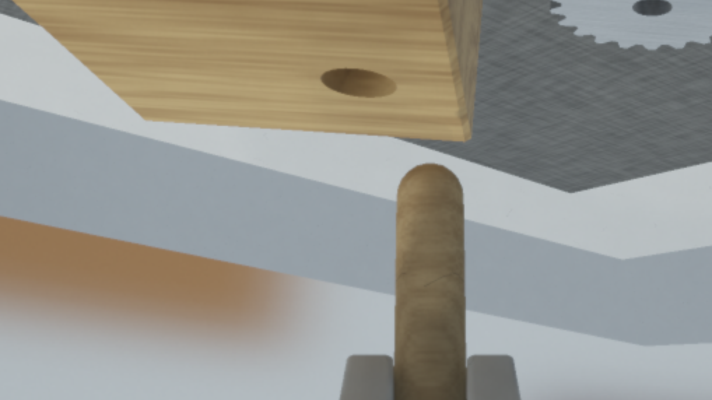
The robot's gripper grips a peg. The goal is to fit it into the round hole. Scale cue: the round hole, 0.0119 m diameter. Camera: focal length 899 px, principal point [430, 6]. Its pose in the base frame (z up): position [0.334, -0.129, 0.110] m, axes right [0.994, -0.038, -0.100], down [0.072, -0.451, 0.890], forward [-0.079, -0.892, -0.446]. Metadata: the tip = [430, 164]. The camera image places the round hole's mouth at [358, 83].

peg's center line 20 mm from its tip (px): [430, 301]
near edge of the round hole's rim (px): [358, 68]
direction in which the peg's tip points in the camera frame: [0.00, -0.91, 0.40]
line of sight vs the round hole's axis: 69.0 deg
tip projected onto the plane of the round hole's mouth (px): [436, 100]
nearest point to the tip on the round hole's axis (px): [349, 148]
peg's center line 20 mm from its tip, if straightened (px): [416, 299]
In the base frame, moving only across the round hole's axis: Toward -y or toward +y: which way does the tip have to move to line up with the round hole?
+y
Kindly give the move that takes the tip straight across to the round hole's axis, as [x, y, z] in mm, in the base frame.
[-12.0, 4.5, 0.0]
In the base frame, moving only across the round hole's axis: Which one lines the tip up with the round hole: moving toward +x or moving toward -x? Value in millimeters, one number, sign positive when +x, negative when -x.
-12.0
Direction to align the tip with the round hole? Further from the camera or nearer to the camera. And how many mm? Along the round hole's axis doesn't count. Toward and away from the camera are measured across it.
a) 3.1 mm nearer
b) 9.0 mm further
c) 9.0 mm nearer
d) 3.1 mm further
a
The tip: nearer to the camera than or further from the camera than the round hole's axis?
further
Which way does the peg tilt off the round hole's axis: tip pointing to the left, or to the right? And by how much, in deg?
left, 5.9 deg
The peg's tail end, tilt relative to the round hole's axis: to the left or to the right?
right
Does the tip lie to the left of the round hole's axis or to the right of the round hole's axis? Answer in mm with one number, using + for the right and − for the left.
12.4
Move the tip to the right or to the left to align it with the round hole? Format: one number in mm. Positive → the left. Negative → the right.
12.4
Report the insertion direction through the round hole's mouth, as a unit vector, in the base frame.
[0.00, 0.00, -1.00]
